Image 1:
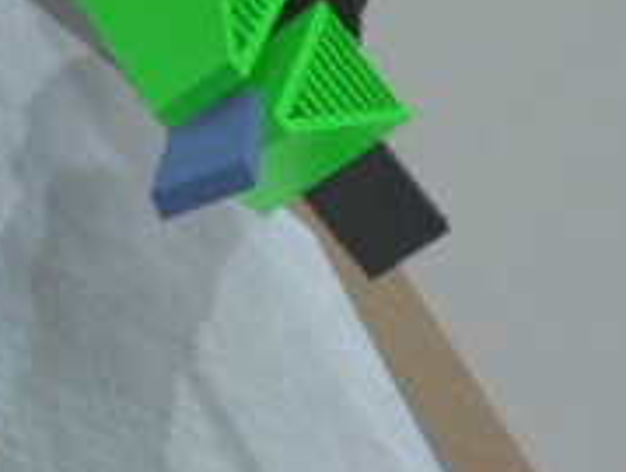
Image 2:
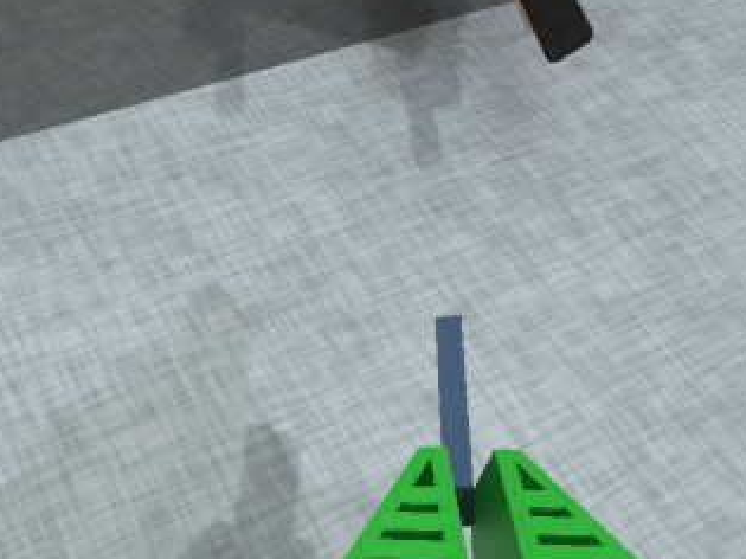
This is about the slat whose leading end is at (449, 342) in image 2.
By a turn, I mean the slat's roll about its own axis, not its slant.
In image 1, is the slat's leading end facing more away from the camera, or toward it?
toward
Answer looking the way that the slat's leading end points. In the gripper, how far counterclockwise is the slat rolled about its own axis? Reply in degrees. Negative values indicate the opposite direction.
15
